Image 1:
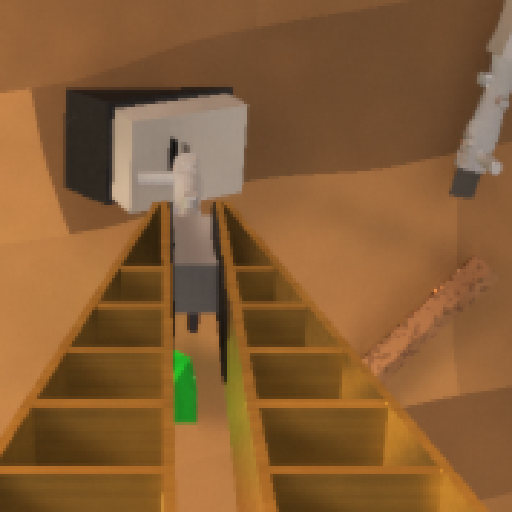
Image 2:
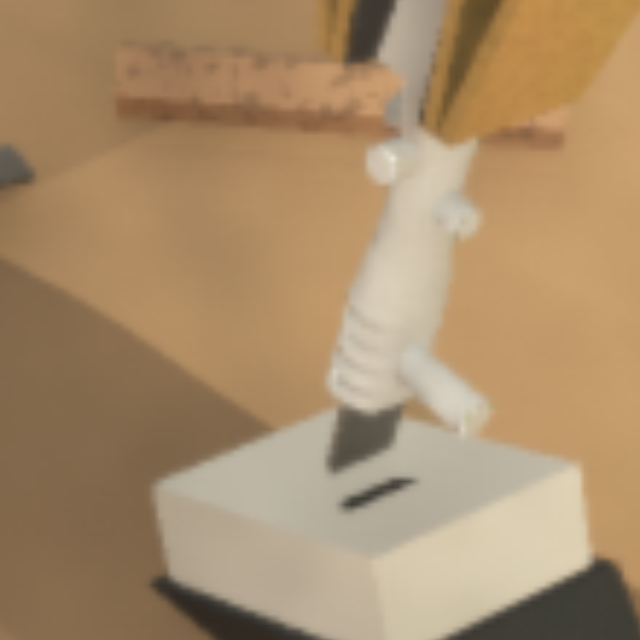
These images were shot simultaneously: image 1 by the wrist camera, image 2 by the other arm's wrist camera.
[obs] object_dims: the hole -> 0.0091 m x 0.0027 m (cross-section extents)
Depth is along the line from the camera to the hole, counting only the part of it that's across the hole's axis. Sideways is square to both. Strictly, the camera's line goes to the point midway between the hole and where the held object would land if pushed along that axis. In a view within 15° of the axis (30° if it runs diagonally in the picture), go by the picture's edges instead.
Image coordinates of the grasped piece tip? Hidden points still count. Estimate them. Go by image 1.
(185, 155)
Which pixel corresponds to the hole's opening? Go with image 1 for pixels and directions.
(173, 153)
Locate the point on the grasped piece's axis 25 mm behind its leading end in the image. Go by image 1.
(188, 200)
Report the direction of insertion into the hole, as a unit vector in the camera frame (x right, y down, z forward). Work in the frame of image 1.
[-0.47, -0.30, 0.83]
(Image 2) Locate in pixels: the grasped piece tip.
(355, 456)
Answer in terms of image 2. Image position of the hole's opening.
(375, 492)
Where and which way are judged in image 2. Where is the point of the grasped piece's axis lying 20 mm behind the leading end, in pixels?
(399, 288)
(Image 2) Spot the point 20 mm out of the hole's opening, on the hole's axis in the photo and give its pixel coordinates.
(343, 290)
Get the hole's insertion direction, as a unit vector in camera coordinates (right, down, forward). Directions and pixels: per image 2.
[0.17, 0.89, 0.42]
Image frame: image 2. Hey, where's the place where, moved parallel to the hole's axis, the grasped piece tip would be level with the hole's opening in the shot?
(361, 490)
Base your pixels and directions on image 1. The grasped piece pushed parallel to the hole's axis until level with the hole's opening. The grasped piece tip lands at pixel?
(179, 151)
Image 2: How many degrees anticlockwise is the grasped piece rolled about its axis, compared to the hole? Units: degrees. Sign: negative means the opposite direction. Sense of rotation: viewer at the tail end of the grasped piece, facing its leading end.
2.6
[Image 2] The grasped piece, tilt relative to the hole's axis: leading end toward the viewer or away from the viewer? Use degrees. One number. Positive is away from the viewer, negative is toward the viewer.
22.3
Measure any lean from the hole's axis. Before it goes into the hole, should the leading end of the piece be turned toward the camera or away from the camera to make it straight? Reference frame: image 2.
toward
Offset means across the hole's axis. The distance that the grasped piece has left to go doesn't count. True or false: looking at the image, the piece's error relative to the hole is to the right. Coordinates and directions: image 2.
False
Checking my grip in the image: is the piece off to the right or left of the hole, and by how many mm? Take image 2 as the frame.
Left, 1.3 mm
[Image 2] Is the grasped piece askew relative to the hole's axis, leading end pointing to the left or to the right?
left
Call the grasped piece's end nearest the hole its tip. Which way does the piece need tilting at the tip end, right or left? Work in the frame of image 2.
Right
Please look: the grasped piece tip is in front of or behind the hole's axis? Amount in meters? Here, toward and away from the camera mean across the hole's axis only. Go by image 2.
0.0011 m behind
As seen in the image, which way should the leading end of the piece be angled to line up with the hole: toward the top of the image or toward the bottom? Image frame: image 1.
bottom
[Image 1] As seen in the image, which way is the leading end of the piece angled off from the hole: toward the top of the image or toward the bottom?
top
